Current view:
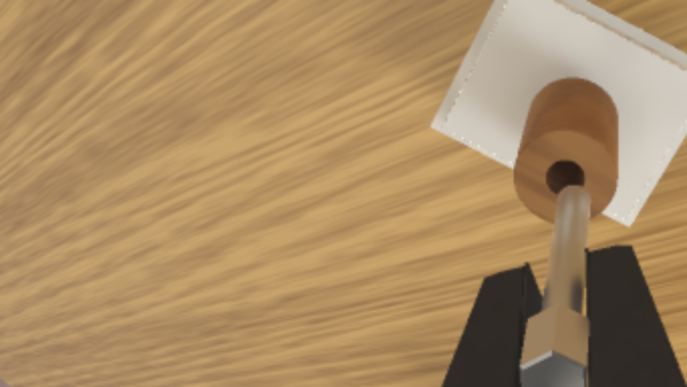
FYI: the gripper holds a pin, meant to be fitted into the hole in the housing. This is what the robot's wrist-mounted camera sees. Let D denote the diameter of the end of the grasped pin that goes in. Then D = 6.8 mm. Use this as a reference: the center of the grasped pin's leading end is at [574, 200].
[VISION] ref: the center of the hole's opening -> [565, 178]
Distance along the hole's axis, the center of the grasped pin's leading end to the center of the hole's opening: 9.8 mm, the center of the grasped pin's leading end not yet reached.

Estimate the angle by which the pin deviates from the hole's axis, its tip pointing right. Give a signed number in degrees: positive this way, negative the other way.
0

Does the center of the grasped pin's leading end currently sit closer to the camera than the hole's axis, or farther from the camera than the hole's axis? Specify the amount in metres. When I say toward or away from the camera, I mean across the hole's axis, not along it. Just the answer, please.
Farther, 0.0004 m
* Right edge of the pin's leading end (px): [590, 202]
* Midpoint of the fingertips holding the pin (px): [563, 273]
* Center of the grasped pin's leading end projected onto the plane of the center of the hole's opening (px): [576, 181]
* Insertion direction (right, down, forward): [0.05, -0.35, 0.93]
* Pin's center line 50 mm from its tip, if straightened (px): [559, 331]
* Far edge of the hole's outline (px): [563, 196]
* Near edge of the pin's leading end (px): [576, 185]
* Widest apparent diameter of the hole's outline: 40 px
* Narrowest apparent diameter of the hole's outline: 36 px
